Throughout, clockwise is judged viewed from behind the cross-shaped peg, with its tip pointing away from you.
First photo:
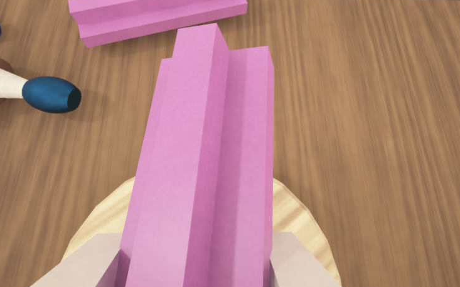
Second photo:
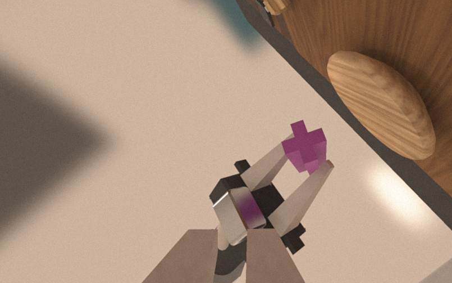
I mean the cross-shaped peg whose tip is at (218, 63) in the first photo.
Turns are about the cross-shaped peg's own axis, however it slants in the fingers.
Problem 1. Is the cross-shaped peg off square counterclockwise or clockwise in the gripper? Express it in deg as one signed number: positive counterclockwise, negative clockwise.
+20
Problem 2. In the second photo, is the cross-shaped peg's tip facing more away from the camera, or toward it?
toward
